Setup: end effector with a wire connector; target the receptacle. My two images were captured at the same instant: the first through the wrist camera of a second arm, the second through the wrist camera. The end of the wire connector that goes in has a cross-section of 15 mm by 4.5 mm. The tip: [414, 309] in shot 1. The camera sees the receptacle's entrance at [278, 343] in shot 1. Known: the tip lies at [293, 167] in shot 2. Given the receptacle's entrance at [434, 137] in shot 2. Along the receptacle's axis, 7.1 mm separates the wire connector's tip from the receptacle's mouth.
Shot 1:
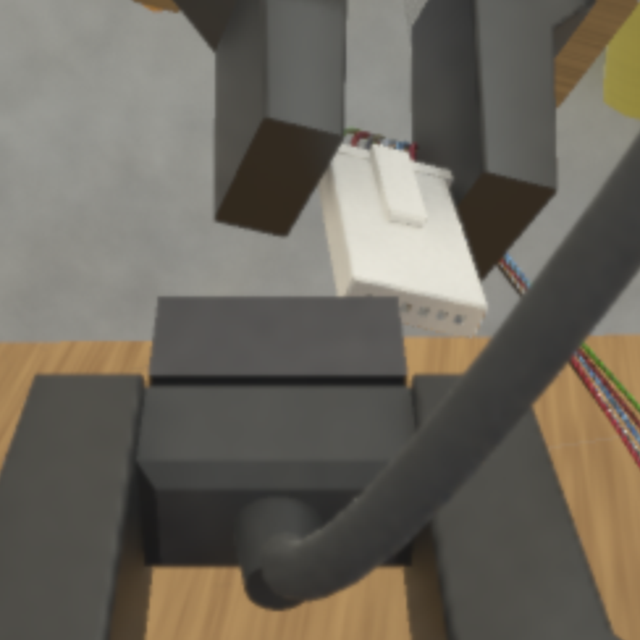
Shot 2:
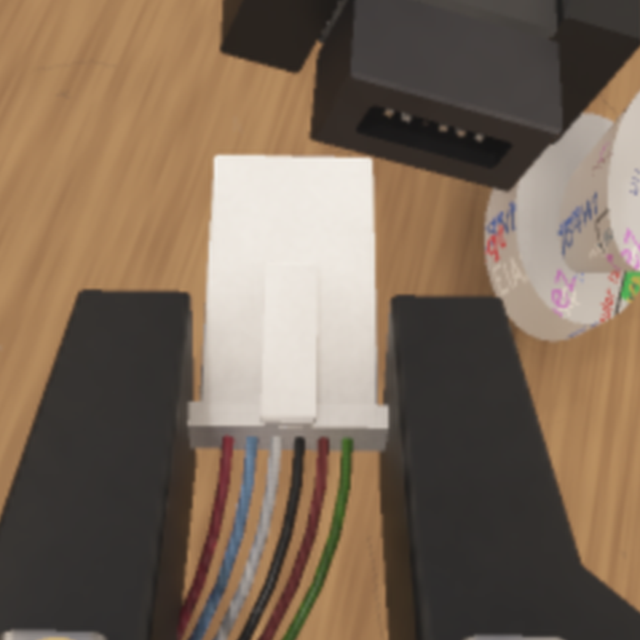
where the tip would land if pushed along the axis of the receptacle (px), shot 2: [299, 109]
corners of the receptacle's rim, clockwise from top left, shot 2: [371, 104], [514, 143], [493, 169], [353, 132]
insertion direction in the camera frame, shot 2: [0.07, -0.78, 0.63]
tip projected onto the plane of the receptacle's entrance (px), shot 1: [421, 353]
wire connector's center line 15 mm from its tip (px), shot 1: [393, 228]
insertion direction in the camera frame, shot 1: [0.00, 0.52, -0.85]
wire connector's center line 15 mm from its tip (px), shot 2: [290, 307]

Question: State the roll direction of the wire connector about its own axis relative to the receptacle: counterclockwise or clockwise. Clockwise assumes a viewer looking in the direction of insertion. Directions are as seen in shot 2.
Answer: counterclockwise
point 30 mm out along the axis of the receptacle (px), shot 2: [428, 415]

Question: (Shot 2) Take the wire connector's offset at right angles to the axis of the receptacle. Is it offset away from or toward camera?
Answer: Toward

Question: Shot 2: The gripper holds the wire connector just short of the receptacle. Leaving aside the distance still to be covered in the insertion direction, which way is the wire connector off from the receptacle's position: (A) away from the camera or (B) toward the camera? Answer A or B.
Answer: B
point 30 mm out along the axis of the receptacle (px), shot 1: [278, 182]

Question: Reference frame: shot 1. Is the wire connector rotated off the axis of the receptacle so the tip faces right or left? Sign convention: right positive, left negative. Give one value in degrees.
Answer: 3.8

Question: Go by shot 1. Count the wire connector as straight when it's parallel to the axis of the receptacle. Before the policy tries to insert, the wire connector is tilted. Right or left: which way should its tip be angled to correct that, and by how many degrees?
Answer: Left, 3.8 degrees

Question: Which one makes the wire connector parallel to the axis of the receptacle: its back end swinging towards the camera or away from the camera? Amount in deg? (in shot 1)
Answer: 0.5 degrees away

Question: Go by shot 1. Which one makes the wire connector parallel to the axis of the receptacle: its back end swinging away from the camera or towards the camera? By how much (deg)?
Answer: 0.5 degrees away
